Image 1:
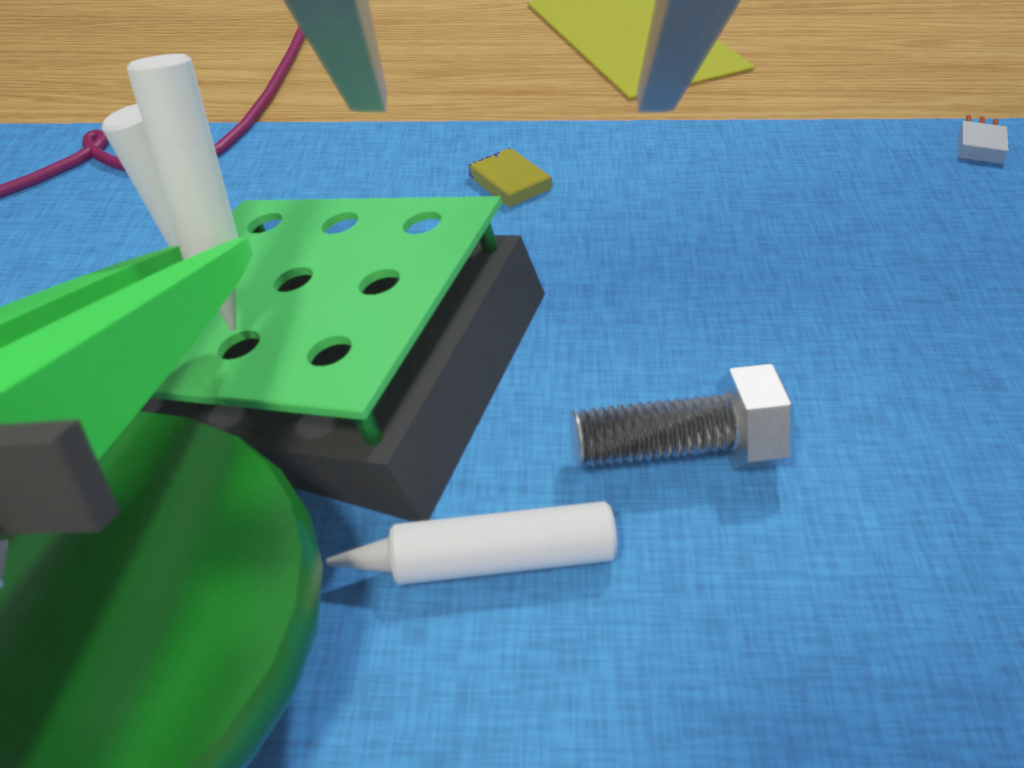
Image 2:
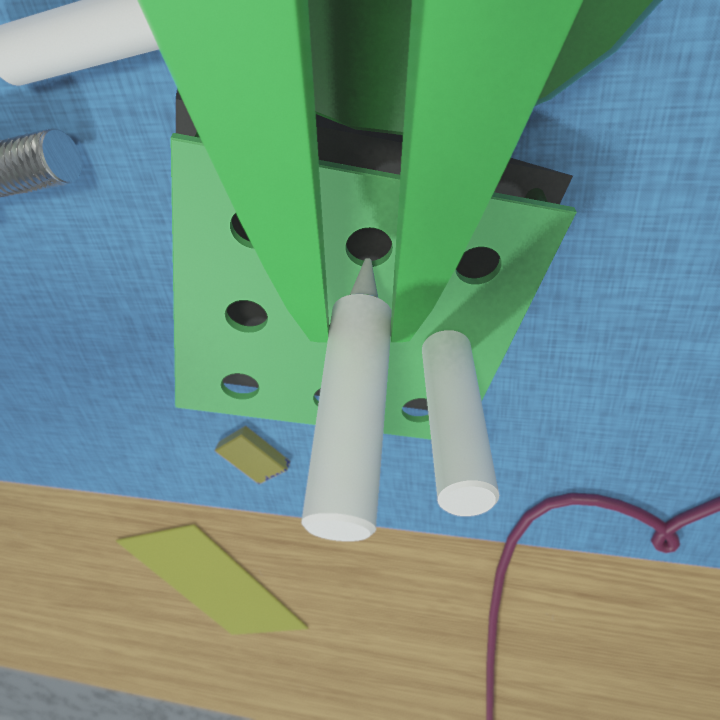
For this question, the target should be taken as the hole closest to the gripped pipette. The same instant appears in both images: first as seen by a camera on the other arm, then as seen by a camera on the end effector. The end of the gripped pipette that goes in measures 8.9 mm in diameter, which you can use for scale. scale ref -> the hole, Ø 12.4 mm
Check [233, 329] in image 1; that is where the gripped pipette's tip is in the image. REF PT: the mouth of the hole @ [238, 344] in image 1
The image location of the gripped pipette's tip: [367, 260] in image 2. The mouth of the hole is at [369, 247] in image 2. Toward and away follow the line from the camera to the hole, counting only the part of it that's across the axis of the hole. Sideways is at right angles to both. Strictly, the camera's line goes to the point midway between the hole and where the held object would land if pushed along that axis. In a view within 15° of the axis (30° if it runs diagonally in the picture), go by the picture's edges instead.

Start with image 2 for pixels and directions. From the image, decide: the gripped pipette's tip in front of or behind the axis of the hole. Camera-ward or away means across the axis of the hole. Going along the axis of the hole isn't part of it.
behind

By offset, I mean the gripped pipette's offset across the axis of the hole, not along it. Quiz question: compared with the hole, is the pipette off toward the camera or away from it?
Away from it

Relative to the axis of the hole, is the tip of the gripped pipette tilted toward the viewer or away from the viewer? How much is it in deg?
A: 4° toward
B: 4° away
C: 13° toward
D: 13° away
C

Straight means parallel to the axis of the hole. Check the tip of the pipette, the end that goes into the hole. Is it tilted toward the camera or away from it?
Toward the camera

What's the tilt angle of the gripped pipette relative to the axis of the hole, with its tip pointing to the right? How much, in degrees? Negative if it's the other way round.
+5

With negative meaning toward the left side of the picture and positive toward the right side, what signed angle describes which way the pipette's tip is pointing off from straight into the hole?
+5°

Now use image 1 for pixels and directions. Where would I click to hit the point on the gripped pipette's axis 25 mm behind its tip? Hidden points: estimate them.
[209, 242]

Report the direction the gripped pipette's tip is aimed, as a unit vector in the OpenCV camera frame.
[0.10, 0.87, 0.49]

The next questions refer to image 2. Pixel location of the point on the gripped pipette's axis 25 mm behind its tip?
[359, 340]

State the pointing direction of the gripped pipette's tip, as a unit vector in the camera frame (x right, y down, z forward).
[0.09, -0.84, 0.54]

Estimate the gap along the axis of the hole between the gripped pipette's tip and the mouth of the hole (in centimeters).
0.5 cm

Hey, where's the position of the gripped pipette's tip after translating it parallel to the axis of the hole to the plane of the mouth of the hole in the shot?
[367, 250]

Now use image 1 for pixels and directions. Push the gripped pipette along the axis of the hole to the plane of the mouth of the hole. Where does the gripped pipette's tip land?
[240, 343]

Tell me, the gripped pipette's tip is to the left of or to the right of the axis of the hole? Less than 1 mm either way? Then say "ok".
ok

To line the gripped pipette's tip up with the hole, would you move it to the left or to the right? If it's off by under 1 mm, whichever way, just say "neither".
neither

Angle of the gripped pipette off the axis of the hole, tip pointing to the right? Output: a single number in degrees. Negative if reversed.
-12
